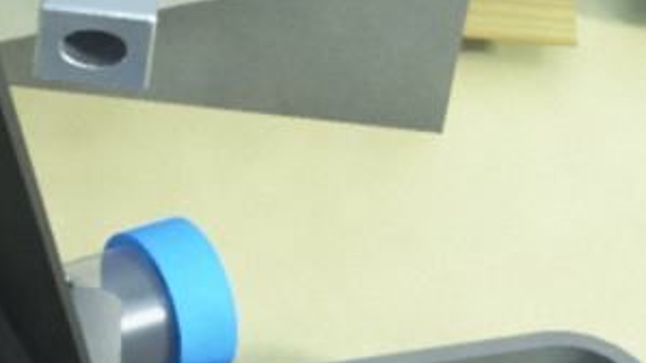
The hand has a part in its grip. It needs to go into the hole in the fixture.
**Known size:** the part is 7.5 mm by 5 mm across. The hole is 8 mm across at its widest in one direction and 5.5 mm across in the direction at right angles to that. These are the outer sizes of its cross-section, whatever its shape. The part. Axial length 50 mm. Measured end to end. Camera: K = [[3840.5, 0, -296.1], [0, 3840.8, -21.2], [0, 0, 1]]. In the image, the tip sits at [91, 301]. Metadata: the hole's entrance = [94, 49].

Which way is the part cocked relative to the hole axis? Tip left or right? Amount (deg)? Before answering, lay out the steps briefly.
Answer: Tip at [91, 301]
10 mm back along its center line: [86, 360]
If it were straight, that would be at [86, 360]
The difference has a component of 0.0 px left
At about 8.9 px/mm, that's 0.0 / 8.9 = 0.0 mm
Its back end leans asin(0.0 / 10) = 0° that way
=> 0°

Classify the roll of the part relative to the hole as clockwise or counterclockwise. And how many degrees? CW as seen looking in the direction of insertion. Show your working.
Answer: Across its tip, its midline runs from [59, 297] to [122, 305]
Matched to the hole, that would run from [59, 297] to [123, 304]
So it's rolled about 1° clockwise
=> 1° clockwise

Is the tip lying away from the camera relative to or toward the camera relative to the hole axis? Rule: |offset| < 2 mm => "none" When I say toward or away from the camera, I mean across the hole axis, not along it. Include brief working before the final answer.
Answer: Tip at [91, 301], hole at [94, 49]
Gap along the axis ≈ 25.6 mm
Pushed straight in, it lands at [102, 157]
Its miss has a component of 107.4 px away from the camera
Scale that way ≈ 6.48 px/mm
Offset = 107.4 / 6.48 = 16.6 mm
=> away

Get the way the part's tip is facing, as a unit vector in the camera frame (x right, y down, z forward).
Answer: [0.13, -0.61, 0.78]

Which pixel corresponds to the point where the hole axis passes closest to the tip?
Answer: [82, 191]
